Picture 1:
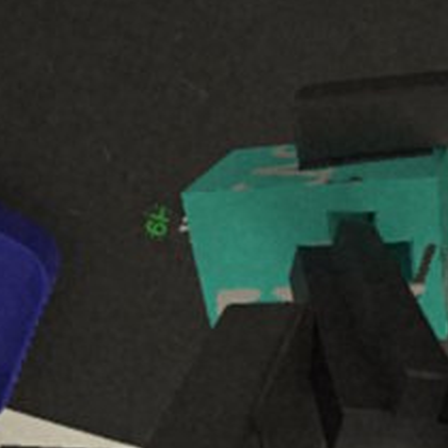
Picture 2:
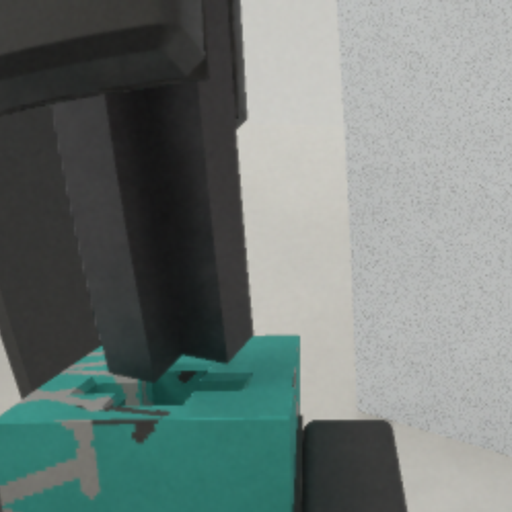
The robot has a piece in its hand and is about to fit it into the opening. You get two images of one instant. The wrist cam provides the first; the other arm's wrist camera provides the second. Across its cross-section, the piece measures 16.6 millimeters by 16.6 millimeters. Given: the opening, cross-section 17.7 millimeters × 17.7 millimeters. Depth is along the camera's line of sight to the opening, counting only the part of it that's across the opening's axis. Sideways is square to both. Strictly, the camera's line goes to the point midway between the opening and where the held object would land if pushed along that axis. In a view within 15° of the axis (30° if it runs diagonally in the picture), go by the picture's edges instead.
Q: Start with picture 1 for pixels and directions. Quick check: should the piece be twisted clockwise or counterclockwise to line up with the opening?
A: counterclockwise

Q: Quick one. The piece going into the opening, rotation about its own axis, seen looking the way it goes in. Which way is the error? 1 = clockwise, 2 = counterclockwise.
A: 1

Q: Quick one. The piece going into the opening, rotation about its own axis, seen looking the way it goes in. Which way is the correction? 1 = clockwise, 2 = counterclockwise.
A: 2

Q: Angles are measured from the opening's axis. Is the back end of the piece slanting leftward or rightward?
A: It slants rightward.

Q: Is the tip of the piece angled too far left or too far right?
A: Too far left

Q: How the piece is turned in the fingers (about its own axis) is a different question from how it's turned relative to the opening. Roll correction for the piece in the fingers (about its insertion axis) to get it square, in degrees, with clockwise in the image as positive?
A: -23°

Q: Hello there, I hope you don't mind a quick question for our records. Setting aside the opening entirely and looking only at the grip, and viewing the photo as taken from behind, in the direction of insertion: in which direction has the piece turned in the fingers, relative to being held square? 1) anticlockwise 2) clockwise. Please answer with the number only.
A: 2

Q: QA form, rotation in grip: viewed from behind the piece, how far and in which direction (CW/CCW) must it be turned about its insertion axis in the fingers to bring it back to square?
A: 23° CCW

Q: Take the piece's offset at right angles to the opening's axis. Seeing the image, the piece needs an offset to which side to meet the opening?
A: The right
